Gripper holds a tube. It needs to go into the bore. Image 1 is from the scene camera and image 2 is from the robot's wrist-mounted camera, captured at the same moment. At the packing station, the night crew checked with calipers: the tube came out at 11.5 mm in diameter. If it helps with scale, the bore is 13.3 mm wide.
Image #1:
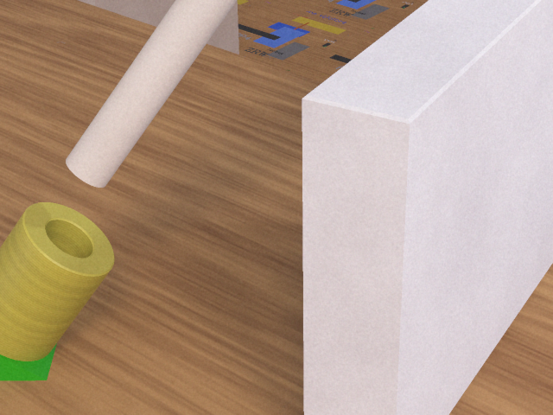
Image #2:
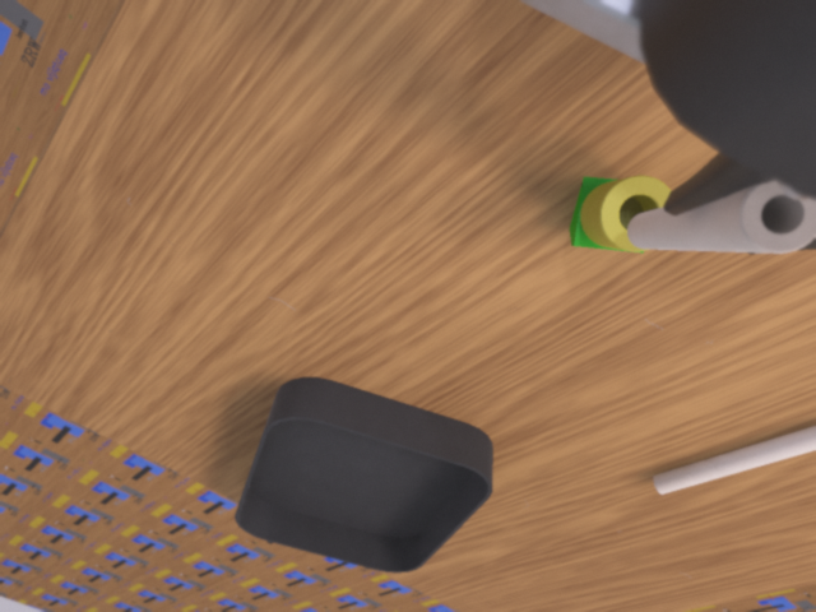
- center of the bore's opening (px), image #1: (70, 237)
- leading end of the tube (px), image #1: (86, 172)
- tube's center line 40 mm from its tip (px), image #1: (177, 41)
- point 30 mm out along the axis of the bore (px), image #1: (131, 150)
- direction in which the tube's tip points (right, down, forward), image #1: [-0.58, 0.75, 0.31]
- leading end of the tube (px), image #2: (646, 230)
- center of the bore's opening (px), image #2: (639, 213)
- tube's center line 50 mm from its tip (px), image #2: (687, 225)
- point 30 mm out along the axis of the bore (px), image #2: (670, 212)
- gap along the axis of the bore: 17.3 mm
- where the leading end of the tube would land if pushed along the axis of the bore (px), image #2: (630, 230)
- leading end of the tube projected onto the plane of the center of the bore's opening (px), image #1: (51, 222)
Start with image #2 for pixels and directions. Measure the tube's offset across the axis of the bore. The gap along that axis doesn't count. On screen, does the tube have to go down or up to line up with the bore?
Up
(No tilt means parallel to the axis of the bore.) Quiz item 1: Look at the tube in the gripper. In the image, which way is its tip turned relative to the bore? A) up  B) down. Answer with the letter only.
B
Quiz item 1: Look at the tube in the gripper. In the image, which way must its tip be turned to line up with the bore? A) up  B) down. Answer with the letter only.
A
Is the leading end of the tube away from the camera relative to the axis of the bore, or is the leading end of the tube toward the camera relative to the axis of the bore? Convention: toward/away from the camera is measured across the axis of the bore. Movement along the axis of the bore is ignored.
toward
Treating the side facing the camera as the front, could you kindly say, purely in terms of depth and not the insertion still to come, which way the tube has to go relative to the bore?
Toward the back
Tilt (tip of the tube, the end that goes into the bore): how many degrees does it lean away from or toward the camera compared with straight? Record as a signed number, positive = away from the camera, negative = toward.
7°
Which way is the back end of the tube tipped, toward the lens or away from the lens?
Toward the lens
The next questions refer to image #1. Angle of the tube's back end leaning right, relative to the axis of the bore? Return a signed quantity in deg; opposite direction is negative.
0
